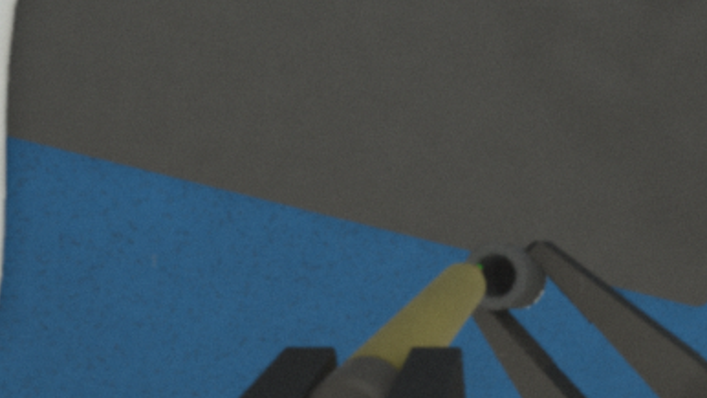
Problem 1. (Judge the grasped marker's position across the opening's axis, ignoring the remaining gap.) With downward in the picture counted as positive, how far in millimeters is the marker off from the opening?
-2.0 mm

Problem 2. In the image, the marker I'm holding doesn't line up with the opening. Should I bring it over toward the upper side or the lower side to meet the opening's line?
lower

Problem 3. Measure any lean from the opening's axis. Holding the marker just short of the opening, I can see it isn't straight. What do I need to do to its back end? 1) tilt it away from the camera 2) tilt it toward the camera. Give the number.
1

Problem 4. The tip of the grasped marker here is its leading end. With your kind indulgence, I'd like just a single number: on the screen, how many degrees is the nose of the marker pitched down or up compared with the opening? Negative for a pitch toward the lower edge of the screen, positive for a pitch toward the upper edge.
+11°

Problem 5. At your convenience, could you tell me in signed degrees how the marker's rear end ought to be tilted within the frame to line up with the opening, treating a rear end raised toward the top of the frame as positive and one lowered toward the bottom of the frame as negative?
+11°

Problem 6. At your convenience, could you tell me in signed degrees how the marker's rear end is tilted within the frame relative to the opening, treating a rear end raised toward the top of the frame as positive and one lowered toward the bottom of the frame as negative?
-11°

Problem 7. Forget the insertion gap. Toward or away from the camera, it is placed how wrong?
Too far away from the camera
